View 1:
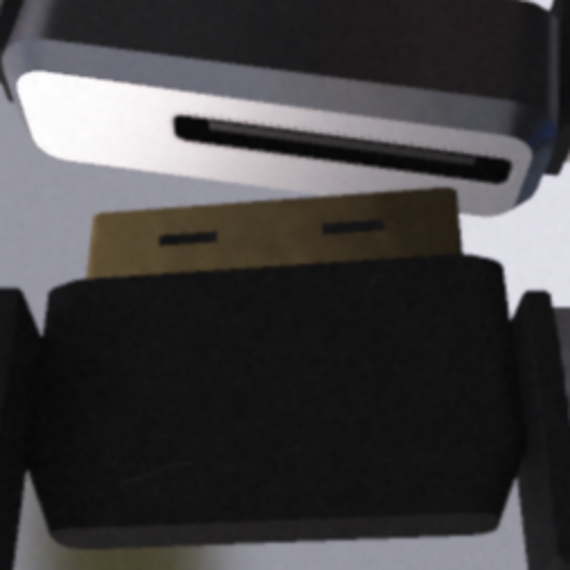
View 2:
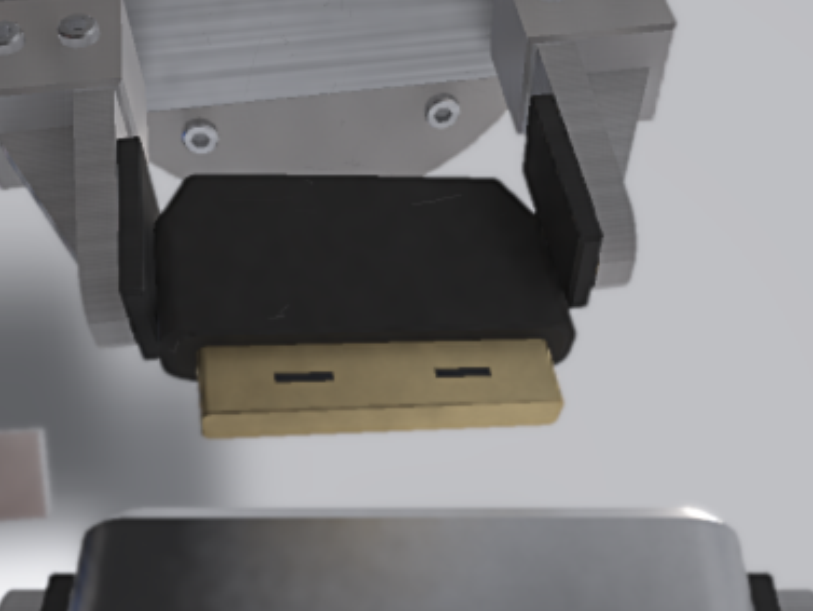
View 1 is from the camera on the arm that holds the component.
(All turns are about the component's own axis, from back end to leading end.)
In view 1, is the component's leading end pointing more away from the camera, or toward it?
Away
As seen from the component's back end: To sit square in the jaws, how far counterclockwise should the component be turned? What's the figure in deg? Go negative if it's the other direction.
-8.4
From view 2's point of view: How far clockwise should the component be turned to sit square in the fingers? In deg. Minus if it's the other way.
-8.4
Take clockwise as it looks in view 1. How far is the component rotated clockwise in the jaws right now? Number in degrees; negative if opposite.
-8.4
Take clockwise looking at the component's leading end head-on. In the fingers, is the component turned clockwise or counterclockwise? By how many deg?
8.4° clockwise
